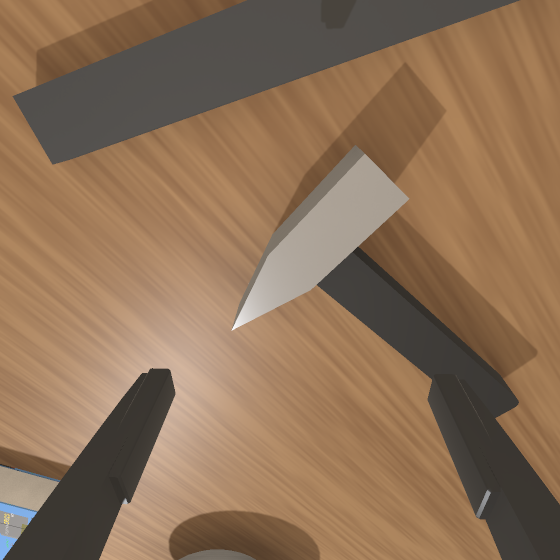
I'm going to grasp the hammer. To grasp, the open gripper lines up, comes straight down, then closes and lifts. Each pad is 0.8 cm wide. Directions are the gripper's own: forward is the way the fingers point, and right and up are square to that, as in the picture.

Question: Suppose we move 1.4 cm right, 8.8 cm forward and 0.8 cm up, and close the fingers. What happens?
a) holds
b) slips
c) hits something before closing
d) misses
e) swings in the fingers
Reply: a
